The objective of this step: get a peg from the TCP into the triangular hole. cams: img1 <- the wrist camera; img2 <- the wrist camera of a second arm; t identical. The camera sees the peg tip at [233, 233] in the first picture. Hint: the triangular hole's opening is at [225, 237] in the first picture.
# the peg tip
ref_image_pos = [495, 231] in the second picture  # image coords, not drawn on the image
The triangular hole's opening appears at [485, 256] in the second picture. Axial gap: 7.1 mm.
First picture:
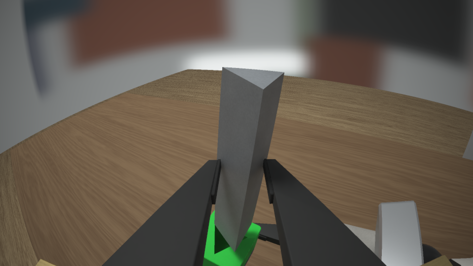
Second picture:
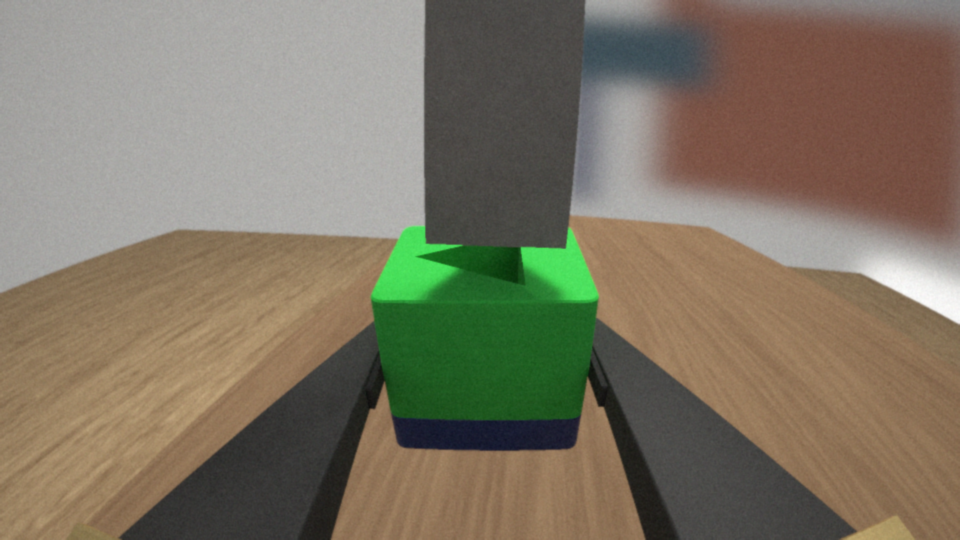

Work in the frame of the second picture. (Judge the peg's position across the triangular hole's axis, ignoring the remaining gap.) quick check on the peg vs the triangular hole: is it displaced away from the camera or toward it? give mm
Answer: toward the camera, 4.4 mm

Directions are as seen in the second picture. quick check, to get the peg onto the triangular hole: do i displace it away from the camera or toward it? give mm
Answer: away from the camera, 4.4 mm

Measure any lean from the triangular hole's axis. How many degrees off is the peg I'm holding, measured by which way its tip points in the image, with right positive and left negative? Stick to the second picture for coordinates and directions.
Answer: -3°

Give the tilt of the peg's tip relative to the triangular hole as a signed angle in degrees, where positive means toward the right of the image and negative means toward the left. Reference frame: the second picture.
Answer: -3°

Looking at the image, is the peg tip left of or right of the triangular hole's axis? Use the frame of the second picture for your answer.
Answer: right

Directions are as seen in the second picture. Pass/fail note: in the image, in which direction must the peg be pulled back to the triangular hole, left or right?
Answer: Left

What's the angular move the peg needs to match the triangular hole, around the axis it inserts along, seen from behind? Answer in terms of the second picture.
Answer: 31 degrees clockwise

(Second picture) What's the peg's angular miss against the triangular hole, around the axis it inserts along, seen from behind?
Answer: 31 degrees counterclockwise

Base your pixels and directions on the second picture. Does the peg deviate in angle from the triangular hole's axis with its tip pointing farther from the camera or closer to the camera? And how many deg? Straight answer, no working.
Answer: 1 degree closer

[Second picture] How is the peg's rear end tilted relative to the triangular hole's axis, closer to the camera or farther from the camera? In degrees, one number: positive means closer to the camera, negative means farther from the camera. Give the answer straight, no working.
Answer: -1

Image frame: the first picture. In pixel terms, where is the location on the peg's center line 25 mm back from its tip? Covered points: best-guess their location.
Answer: [237, 210]

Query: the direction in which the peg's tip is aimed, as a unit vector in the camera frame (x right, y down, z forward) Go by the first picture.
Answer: [-0.09, 0.84, 0.54]

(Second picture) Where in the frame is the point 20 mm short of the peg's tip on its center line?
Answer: [499, 126]

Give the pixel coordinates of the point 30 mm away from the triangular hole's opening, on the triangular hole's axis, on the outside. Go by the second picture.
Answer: [483, 107]

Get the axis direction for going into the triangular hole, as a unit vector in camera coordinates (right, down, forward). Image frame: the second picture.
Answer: [0.02, 0.90, 0.44]

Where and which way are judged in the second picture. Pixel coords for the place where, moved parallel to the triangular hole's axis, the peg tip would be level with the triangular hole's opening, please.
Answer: [495, 265]

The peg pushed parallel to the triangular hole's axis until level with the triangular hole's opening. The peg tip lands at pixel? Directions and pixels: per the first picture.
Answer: [232, 238]
